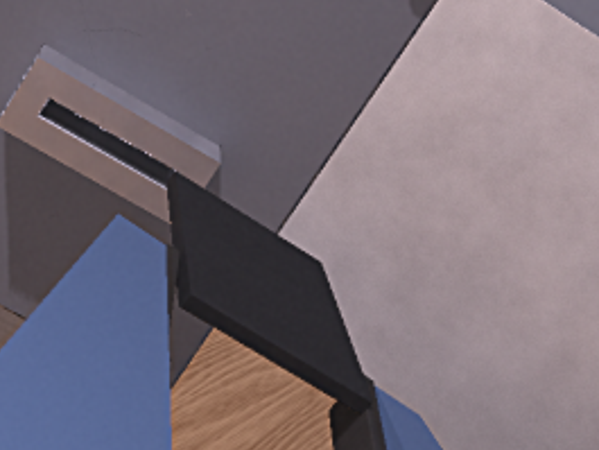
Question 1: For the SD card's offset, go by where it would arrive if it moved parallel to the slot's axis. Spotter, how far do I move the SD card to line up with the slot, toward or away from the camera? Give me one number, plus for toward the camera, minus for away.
-5.7 mm
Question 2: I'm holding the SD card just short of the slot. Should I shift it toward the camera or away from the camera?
I should shift it away from the camera.
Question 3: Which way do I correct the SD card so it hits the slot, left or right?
left
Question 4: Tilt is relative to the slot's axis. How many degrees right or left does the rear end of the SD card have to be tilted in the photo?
3° left.
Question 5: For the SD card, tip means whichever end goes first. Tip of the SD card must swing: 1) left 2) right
2
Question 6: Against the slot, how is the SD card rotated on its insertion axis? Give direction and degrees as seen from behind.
Clockwise 3°
